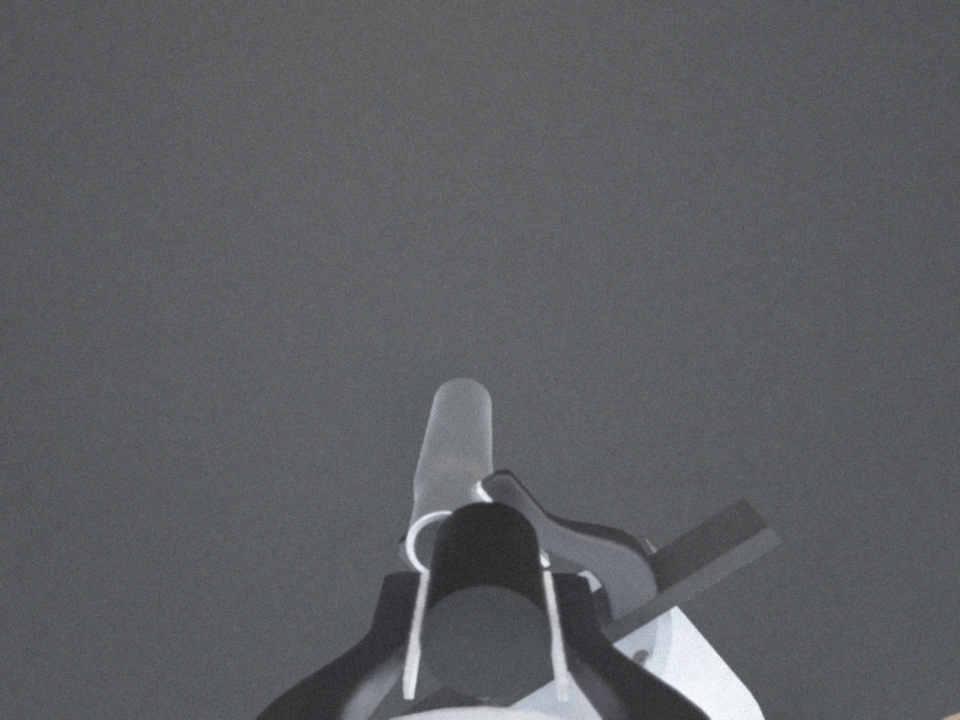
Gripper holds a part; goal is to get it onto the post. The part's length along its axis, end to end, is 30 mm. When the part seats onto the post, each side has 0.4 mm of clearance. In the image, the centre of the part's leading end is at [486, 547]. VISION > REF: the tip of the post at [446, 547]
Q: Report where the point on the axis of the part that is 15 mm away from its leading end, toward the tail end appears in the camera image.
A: [486, 590]
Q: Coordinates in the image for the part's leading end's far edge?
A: [483, 592]
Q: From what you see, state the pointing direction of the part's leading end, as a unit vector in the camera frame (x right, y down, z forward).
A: [0.01, -0.26, 0.96]
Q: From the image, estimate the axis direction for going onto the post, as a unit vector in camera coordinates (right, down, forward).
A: [0.01, -0.30, 0.95]
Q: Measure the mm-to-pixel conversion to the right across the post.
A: 4.3
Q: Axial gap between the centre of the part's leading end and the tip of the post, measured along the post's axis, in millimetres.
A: 0.6 mm
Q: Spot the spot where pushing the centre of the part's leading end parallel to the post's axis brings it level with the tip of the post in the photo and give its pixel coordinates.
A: [486, 546]
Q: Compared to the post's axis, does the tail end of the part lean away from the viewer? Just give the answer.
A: no
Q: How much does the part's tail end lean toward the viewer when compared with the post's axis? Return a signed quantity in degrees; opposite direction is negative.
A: 2.1
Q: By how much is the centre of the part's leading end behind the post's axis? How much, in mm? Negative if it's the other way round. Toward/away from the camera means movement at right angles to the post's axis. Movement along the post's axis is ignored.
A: -1.1
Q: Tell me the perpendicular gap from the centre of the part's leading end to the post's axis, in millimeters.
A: 9.3
